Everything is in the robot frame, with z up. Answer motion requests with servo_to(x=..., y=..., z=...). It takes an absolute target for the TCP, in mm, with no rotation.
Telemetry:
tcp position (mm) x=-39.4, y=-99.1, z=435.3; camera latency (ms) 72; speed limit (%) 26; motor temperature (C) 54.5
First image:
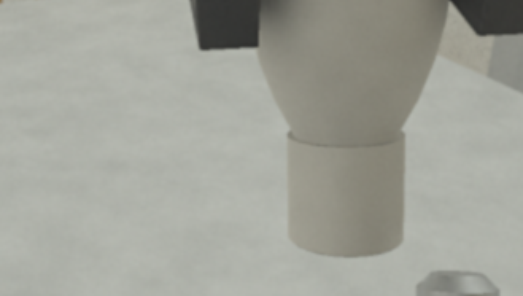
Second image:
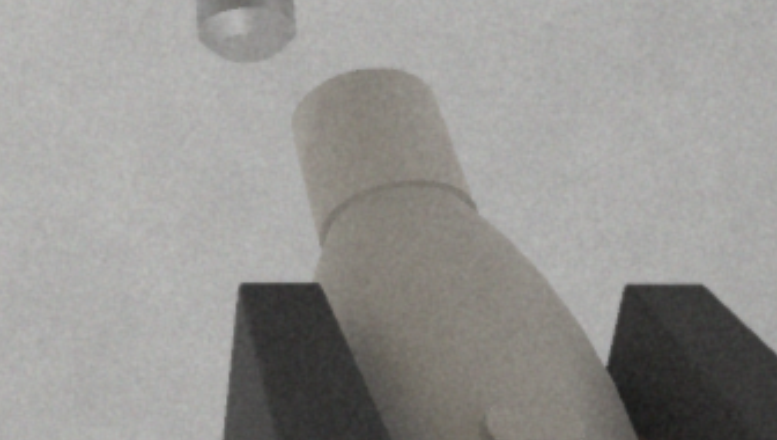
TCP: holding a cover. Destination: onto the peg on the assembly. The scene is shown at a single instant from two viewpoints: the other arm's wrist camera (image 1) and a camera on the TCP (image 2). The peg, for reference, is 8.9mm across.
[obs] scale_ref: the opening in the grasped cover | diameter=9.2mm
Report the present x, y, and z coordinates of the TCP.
x=-39.4, y=-99.1, z=435.3
